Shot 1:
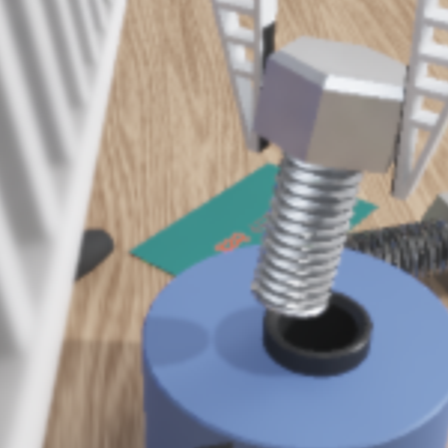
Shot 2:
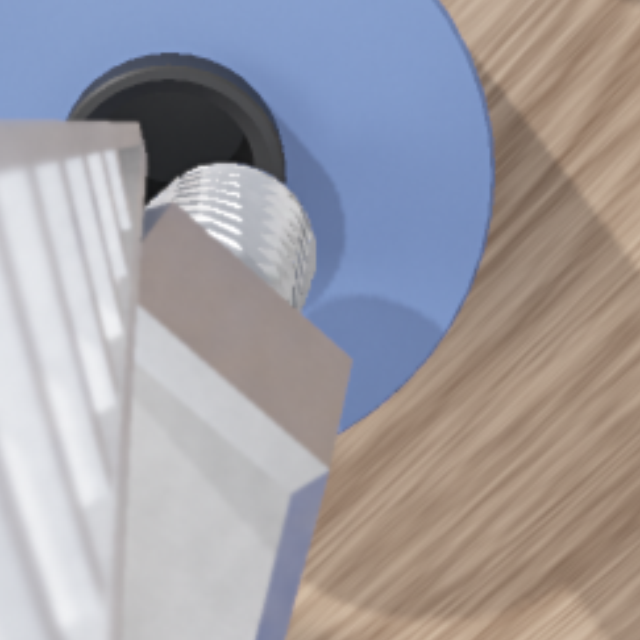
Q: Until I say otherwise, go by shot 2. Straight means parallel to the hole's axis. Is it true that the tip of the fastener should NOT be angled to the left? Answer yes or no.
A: no

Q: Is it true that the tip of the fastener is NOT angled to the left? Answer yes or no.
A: yes

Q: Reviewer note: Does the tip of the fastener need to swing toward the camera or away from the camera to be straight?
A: The tip needs to swing 3° toward the camera.

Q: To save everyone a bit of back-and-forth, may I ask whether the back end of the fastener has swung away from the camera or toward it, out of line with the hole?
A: Toward

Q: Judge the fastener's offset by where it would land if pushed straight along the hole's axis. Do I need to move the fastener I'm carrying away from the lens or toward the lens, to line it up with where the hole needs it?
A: I need to move it toward the lens.

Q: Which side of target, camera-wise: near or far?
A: Far.

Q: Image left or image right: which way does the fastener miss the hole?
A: Image right

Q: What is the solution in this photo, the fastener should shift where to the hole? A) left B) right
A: A
